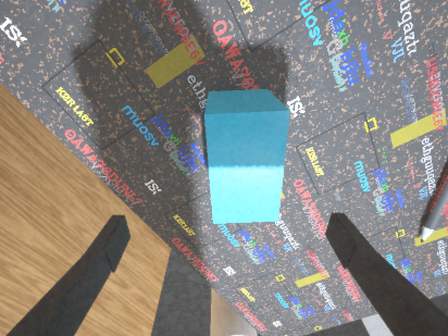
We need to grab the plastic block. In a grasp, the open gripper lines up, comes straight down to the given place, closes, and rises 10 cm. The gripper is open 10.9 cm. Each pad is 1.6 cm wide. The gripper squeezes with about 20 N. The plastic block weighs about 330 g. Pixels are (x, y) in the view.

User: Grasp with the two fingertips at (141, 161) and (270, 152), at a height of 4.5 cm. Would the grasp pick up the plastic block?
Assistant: No.
